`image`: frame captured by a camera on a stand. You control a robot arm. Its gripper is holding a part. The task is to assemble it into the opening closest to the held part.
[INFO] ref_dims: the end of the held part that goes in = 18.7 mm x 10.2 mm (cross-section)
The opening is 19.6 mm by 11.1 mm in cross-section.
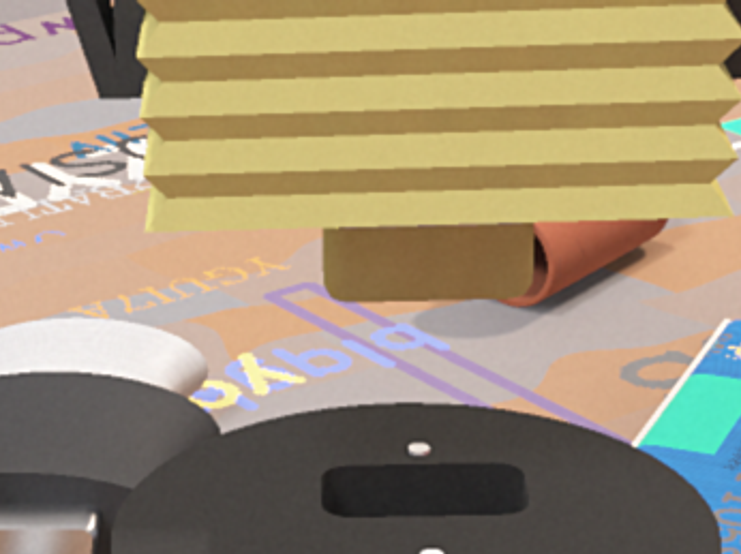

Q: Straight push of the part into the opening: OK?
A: Yes. It's lined up and straight, so push it straight in.
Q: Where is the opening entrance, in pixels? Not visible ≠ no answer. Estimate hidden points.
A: (423, 489)
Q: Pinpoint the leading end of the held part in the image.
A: (425, 280)
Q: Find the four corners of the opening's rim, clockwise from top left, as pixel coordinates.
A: (319, 465), (521, 461), (532, 514), (321, 518)
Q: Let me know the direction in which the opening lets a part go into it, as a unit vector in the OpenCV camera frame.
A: [0.05, 0.89, 0.46]
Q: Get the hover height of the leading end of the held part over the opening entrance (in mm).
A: 22
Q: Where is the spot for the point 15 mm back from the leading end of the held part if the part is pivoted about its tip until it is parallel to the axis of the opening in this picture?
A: (427, 122)
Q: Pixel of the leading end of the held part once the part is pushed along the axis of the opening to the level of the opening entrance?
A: (424, 491)
